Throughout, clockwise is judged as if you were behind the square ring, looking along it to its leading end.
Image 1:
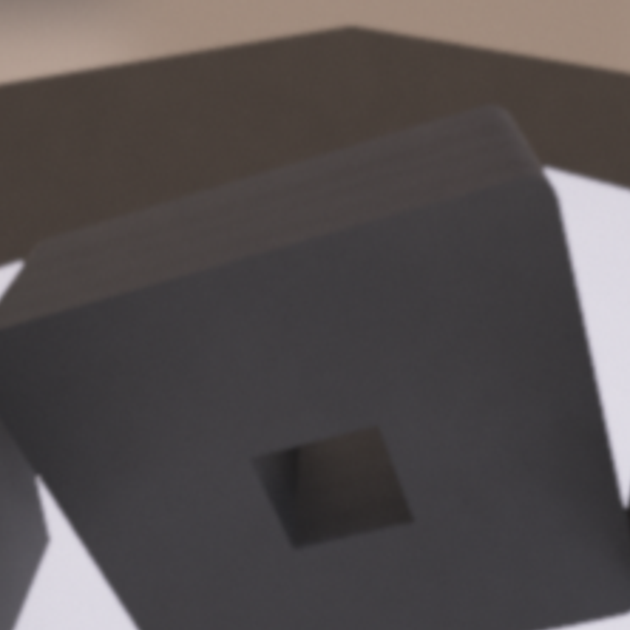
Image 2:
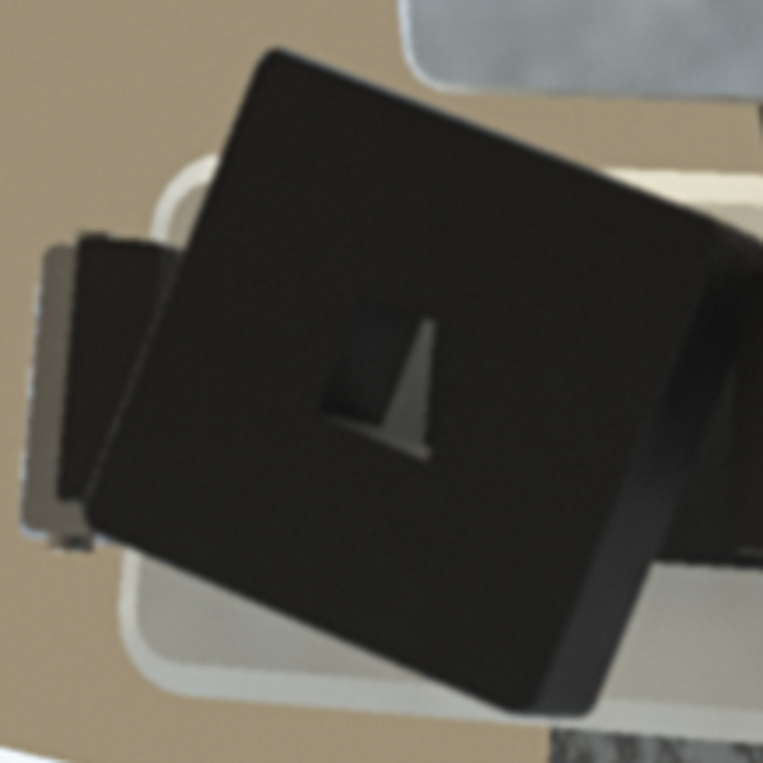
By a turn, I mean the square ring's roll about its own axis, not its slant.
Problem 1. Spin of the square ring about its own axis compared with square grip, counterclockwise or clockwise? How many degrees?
counterclockwise, 17.9°
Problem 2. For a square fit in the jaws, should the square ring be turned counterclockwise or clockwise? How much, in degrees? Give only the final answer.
clockwise, 17.9°
